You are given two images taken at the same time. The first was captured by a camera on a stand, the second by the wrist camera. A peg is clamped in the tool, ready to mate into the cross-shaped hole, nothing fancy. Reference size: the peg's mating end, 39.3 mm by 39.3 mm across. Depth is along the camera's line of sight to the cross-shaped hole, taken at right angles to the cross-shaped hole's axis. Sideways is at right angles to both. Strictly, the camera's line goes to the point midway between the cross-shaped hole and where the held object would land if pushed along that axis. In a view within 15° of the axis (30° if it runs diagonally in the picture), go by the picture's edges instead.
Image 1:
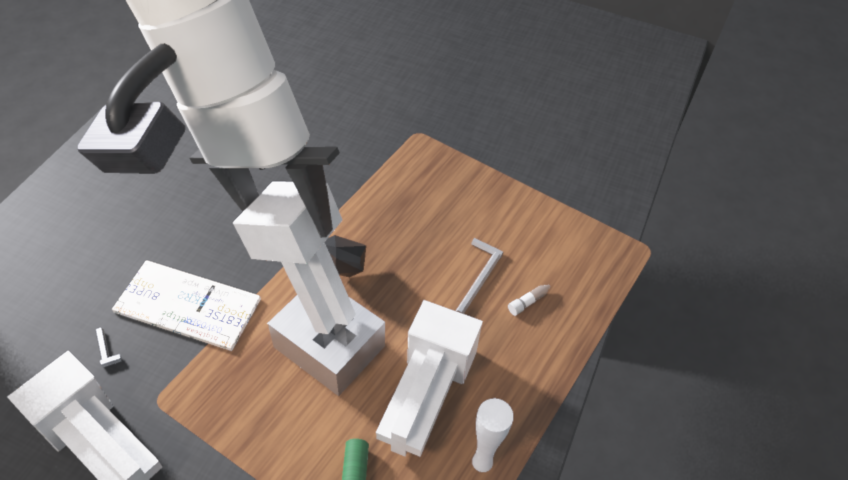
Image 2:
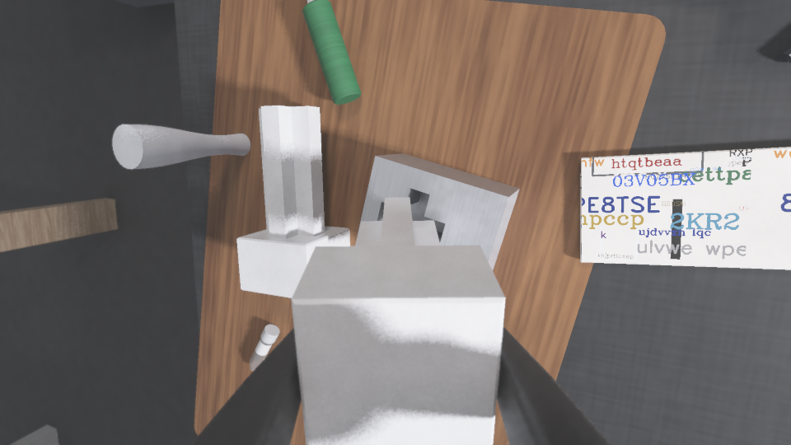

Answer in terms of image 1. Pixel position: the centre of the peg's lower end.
[333, 317]

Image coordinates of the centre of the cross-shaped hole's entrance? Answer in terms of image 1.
[333, 328]

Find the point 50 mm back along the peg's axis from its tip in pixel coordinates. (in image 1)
[313, 273]

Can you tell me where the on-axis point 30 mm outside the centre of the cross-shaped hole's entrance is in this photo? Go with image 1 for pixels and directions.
[331, 310]

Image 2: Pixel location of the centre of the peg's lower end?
[397, 232]

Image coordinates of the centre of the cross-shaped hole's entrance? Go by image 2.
[409, 224]

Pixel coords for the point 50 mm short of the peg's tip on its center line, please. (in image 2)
[397, 273]

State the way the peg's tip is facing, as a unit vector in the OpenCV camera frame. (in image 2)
[0.00, -0.33, 0.94]

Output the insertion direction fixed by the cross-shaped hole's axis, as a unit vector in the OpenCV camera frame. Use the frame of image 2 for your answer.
[0.39, -0.18, 0.90]

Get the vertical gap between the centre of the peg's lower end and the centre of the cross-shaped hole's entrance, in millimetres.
17 mm

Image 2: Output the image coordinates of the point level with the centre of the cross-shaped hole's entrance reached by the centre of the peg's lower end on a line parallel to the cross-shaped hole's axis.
[409, 226]

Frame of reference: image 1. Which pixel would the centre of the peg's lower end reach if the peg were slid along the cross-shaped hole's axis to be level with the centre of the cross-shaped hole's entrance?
[334, 327]

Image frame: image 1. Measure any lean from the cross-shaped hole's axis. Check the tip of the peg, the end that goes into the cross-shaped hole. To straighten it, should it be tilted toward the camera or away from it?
Away from it

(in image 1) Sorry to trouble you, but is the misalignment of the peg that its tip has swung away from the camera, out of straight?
No

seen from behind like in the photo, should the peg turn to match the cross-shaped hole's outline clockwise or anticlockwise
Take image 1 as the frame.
clockwise

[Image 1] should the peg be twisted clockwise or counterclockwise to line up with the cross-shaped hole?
clockwise

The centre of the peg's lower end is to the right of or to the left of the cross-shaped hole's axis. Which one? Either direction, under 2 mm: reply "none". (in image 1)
none

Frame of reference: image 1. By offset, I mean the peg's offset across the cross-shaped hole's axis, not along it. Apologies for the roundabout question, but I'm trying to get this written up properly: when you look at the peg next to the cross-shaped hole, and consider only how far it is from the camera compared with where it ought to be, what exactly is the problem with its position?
It's too far from the camera

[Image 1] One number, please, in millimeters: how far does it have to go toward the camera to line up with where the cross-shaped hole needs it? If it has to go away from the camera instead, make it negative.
+1 mm
